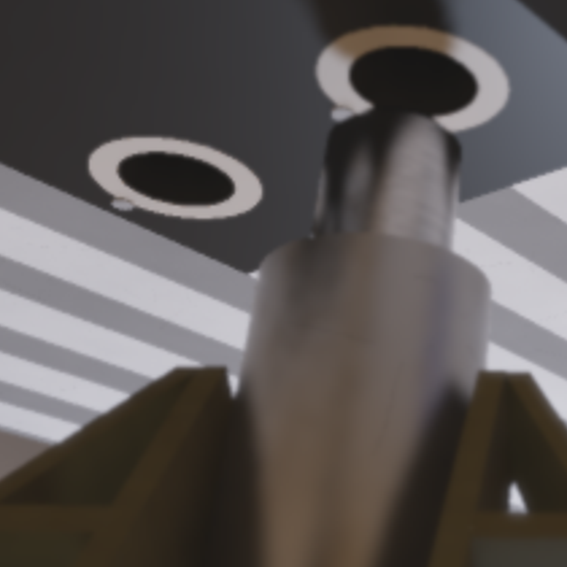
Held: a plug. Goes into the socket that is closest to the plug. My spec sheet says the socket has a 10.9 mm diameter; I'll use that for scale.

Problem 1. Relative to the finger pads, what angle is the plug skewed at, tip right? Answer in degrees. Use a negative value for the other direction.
-1
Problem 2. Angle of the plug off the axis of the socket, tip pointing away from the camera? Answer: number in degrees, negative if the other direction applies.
2
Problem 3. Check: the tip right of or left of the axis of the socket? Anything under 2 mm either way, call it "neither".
neither
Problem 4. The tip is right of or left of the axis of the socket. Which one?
left
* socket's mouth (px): (413, 83)
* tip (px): (397, 131)
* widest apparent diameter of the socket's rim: 132 px
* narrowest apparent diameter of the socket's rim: 71 px
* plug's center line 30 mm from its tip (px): (349, 501)
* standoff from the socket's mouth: 4.8 mm
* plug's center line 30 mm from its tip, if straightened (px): (345, 505)
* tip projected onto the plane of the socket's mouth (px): (404, 82)
